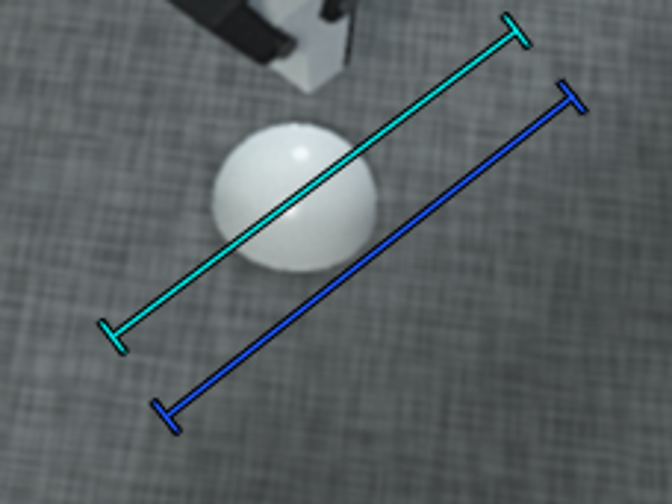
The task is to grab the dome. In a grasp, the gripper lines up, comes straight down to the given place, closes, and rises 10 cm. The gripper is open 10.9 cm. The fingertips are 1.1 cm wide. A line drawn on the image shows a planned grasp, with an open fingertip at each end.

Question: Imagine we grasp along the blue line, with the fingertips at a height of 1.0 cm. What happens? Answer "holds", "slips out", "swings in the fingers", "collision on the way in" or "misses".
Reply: misses
